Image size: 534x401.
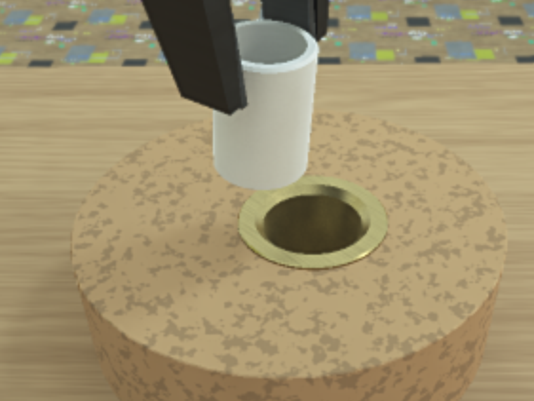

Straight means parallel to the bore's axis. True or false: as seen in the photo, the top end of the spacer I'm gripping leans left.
False
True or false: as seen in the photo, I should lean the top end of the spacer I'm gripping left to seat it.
True
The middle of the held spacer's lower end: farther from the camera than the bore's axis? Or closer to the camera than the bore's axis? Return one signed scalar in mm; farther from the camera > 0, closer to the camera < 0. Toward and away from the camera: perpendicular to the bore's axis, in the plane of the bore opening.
-3.1
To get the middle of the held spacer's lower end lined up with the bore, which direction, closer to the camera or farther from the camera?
farther
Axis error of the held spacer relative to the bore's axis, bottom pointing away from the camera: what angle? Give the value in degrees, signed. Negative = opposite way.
3
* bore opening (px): (312, 217)
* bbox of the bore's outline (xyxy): [262, 188, 362, 249]
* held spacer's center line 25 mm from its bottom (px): (264, 63)
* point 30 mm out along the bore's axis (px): (313, 111)
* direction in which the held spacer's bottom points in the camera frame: [-0.04, 0.72, 0.69]
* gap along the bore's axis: 19.2 mm
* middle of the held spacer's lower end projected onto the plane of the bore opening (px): (263, 225)
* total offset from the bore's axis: 12.7 mm
